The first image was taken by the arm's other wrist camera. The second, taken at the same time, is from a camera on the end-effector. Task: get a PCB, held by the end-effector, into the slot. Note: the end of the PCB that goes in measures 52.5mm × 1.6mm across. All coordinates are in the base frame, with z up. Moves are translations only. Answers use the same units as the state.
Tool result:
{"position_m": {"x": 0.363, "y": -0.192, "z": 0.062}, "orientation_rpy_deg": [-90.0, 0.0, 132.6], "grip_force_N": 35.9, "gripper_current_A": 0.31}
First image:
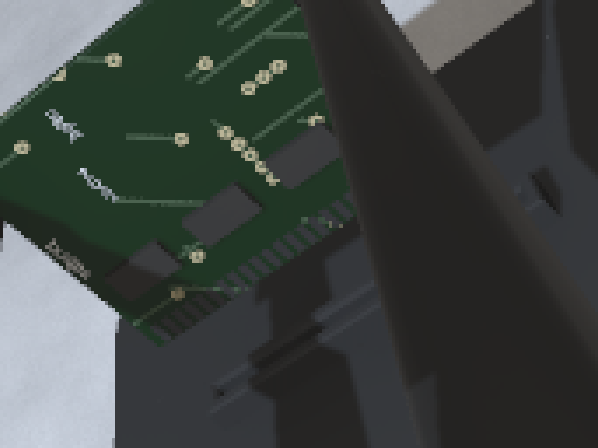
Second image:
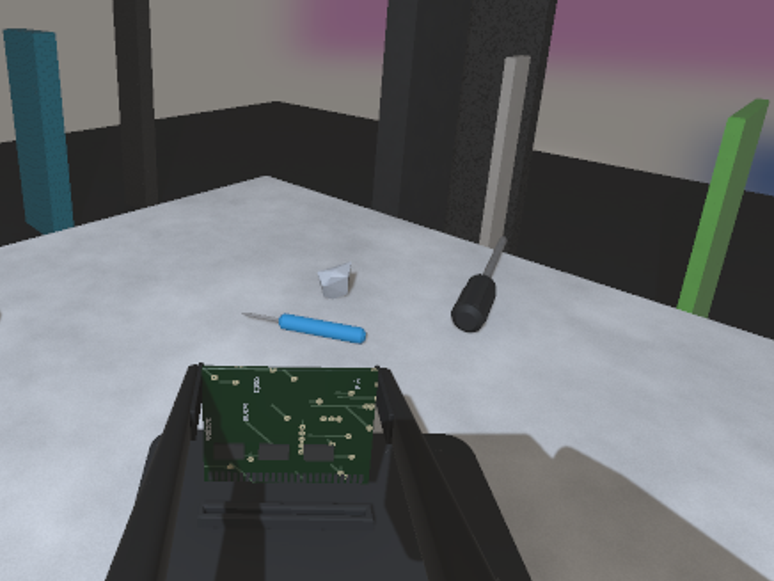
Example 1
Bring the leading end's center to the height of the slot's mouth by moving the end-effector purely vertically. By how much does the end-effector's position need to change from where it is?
{"x": 0.000, "y": 0.000, "z": -0.012}
